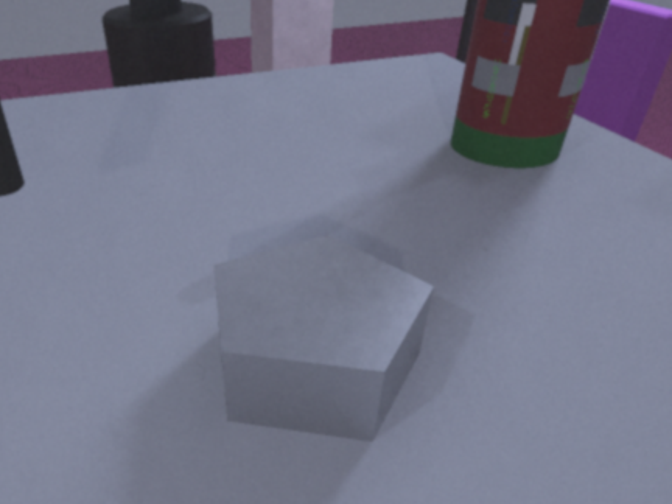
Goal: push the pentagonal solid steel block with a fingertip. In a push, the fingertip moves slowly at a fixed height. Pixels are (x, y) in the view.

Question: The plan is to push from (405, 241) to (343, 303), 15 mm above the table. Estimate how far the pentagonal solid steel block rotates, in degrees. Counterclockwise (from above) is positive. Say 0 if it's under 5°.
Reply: 0
